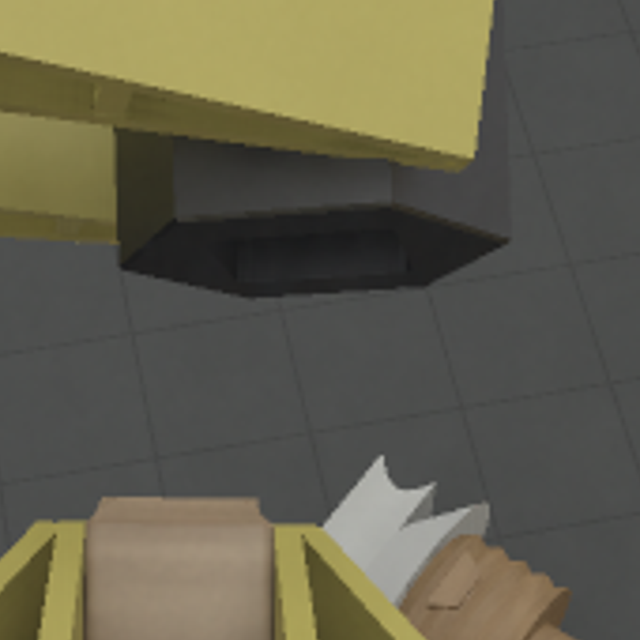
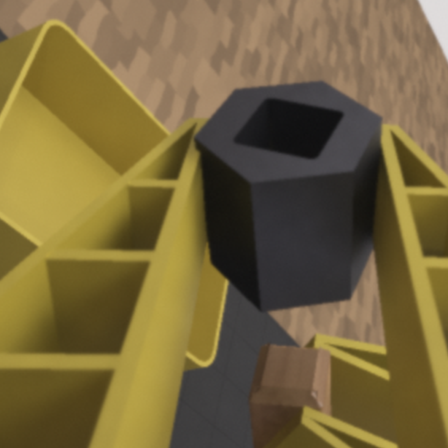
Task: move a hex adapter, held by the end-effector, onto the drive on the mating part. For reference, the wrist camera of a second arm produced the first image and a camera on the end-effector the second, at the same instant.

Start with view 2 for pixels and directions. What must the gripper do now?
Swing the hex adapter's tail end 2° to the far side, pivoting on its leading end. Roll it 13° counterclockwise, as seen from its tail end. Shift the hex adapter 1.7 mm left and 9.0 mm to the near side. Then guide it straight on.
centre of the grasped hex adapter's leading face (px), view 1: (312, 257)
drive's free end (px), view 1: (179, 505)
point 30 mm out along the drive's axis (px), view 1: (182, 78)
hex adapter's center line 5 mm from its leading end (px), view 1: (309, 186)
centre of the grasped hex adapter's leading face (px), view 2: (294, 254)
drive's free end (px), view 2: (290, 367)
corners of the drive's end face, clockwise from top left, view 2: (265, 341), (324, 346), (316, 394), (254, 389)
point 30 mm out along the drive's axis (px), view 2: (283, 232)
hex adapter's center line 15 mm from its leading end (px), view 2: (292, 183)
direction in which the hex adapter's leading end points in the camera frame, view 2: [-0.01, 0.79, 0.61]
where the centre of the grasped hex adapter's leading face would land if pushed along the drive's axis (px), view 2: (297, 327)
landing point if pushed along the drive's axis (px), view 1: (310, 507)
